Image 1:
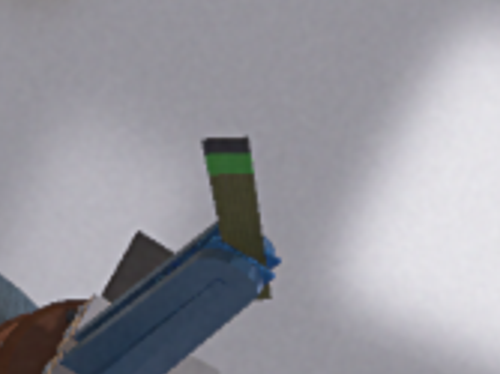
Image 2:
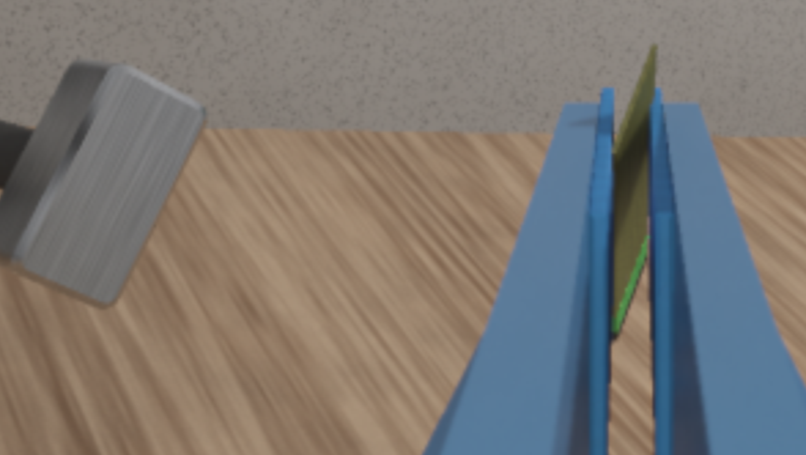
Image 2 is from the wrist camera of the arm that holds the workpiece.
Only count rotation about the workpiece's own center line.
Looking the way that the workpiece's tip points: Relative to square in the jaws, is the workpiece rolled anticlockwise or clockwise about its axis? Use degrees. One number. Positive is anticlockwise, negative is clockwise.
-20

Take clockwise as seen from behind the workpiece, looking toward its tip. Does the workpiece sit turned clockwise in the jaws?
yes

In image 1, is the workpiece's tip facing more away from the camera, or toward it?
toward

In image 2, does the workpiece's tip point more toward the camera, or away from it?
away
